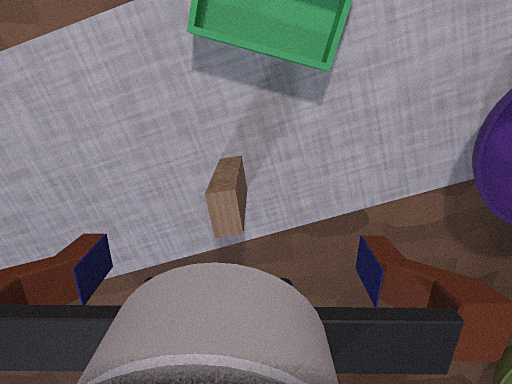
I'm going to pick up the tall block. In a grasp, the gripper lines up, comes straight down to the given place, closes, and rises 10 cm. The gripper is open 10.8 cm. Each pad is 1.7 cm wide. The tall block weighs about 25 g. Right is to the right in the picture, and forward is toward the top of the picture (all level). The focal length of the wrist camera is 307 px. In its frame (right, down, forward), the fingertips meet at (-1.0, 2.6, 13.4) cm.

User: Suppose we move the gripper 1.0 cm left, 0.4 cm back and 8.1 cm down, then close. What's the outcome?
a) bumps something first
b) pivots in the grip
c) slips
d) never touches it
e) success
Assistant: e
